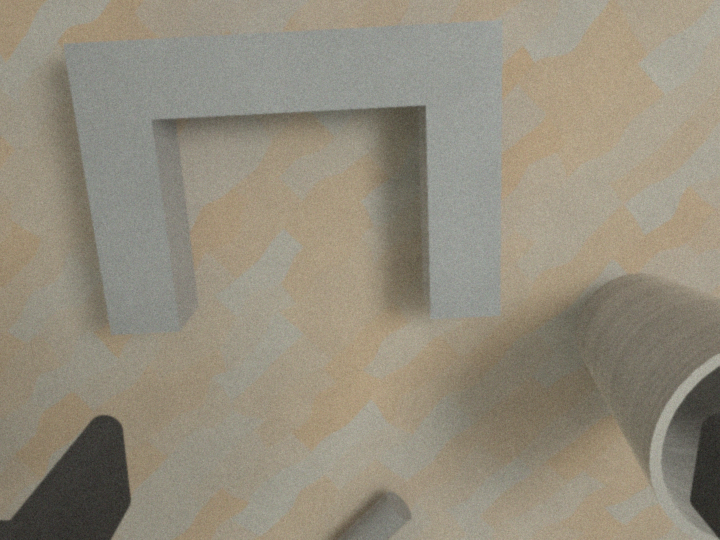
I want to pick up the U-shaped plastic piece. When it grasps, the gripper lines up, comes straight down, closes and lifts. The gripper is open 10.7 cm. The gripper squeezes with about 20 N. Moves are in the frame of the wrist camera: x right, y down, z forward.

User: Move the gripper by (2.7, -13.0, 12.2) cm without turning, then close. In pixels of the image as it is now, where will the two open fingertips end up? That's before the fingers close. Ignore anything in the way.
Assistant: (315, 23) and (597, 22)

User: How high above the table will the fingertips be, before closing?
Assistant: 1.0 cm

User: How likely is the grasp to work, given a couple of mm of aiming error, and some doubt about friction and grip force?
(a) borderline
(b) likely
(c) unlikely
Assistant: c

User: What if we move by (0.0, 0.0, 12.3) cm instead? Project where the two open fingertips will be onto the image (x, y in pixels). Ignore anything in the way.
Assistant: (245, 365) and (525, 364)

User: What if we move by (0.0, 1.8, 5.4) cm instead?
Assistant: (200, 470) and (590, 469)
